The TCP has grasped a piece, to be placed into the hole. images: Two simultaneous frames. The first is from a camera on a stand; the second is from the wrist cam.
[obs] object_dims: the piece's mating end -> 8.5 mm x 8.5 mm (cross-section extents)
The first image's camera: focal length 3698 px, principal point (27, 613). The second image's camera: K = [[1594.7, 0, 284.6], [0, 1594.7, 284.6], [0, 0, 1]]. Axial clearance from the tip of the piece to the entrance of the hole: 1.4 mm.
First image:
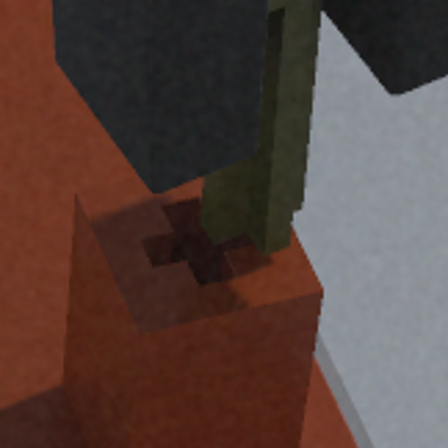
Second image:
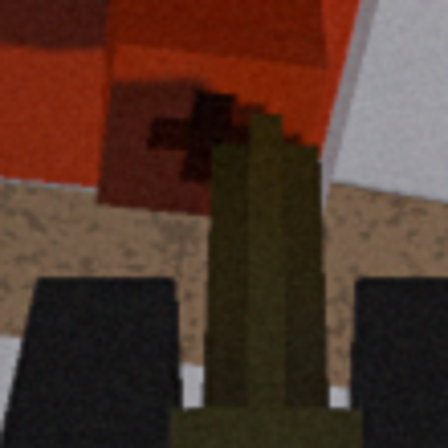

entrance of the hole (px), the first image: (198, 240)
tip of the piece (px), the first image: (251, 217)
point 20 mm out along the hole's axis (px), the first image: (217, 74)
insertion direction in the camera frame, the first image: [-0.04, 0.58, 0.82]
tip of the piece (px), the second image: (266, 157)
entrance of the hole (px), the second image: (208, 139)
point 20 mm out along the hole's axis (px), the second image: (211, 319)
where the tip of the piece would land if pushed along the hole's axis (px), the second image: (265, 145)
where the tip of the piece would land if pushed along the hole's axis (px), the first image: (250, 228)
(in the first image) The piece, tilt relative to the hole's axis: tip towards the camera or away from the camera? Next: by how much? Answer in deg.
1° away
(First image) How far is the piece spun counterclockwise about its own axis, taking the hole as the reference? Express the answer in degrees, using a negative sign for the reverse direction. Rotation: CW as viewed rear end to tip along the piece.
10
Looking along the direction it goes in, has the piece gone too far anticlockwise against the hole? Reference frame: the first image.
Yes
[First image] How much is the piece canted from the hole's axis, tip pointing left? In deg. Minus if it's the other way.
-2
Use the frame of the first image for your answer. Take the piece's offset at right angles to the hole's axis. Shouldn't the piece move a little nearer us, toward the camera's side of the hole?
Yes
